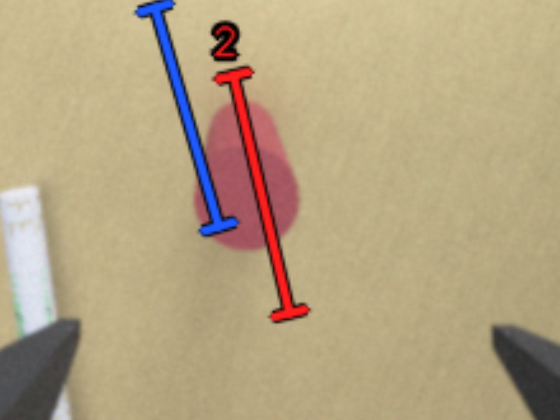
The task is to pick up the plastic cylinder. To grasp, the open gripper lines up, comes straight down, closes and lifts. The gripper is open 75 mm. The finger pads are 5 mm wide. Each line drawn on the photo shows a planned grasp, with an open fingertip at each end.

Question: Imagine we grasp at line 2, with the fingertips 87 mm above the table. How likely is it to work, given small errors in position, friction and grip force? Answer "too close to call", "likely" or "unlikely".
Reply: likely
